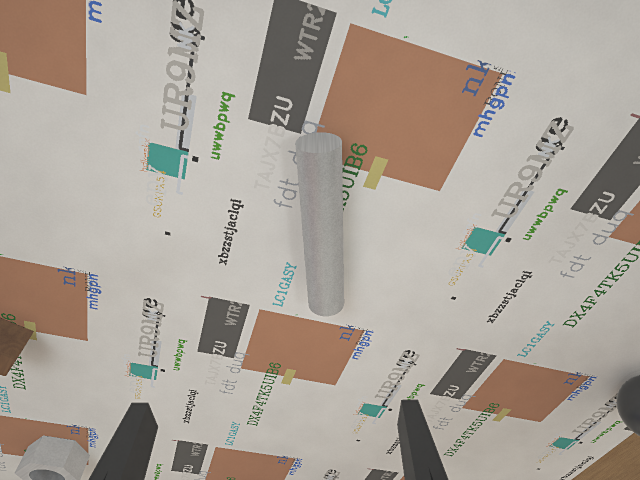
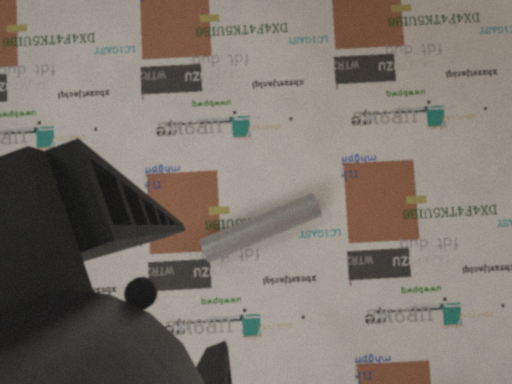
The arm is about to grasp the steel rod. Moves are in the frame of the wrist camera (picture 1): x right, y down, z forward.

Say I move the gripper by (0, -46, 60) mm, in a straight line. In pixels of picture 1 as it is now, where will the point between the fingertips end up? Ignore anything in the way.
(291, 216)

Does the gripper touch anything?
No.

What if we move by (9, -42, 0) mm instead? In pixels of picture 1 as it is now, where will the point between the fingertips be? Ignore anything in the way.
(319, 218)

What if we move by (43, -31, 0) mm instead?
(474, 269)

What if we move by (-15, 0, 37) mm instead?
(239, 366)

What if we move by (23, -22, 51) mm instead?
(360, 287)

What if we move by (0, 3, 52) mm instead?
(291, 362)

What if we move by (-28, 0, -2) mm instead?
(143, 417)
